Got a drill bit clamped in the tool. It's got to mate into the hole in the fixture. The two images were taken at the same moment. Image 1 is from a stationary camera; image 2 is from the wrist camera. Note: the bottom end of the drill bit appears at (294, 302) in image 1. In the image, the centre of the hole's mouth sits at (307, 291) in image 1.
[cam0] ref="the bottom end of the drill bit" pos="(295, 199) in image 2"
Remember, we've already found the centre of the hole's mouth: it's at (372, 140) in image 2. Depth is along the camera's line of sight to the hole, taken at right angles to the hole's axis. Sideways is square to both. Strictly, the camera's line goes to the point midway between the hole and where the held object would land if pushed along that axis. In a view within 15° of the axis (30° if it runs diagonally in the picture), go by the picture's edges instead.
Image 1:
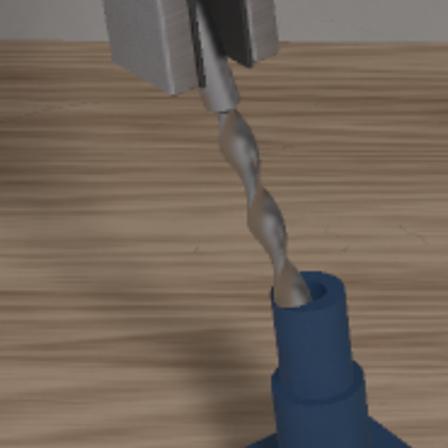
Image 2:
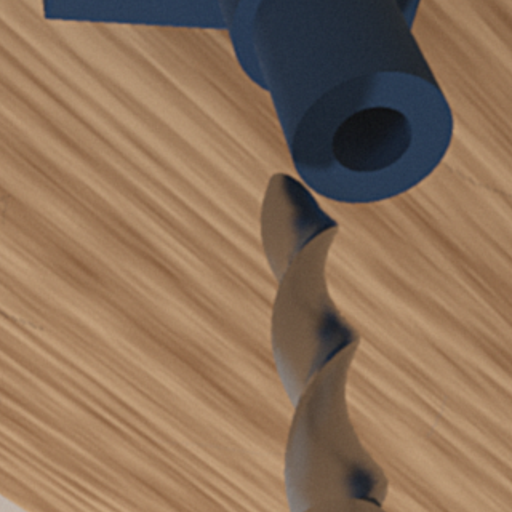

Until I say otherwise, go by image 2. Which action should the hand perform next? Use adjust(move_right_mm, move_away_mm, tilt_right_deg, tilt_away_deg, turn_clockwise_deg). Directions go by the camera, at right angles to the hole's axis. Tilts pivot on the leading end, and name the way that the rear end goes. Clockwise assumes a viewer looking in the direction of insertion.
adjust(7.9, -1.3, 4, 10, 0)
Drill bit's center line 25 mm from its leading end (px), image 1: (254, 191)
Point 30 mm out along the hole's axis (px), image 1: (292, 155)
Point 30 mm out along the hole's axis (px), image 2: (471, 375)
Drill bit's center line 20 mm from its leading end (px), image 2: (313, 325)
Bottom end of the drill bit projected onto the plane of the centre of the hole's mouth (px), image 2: (289, 182)
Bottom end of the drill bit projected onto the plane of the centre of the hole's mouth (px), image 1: (295, 314)
